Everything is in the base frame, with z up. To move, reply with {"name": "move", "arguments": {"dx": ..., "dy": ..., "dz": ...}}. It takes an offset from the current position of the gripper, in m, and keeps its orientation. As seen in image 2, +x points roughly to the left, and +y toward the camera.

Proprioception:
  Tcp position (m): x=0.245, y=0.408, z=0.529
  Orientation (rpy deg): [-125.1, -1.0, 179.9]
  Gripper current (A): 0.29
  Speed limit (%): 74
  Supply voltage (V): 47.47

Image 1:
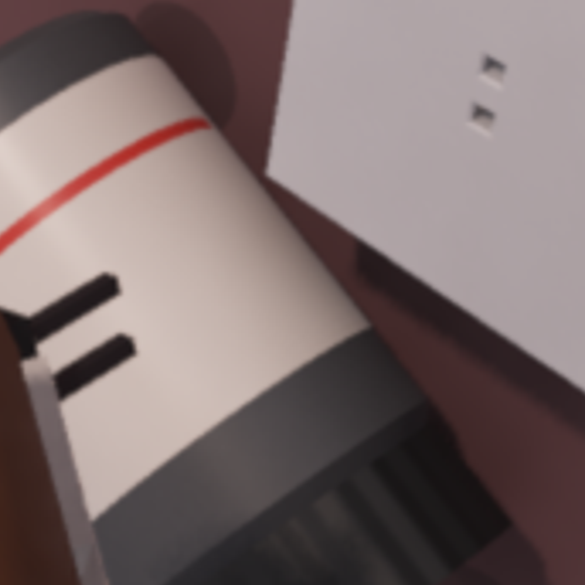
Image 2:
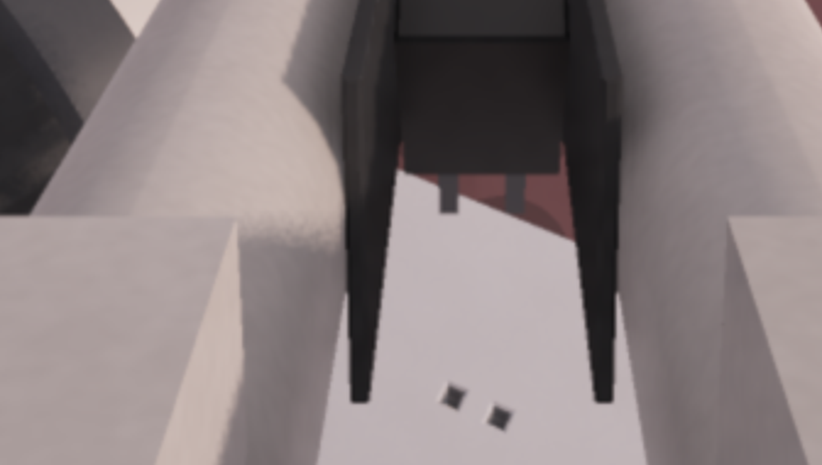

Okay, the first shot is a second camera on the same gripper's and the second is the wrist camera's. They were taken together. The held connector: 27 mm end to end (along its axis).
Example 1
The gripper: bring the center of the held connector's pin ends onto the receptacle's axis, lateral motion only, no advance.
{"name": "move", "arguments": {"dx": 0.000, "dy": 0.000, "dz": 0.000}}
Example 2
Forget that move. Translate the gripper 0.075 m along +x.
{"name": "move", "arguments": {"dx": 0.075, "dy": 0.000, "dz": 0.000}}
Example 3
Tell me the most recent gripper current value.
0.29 A
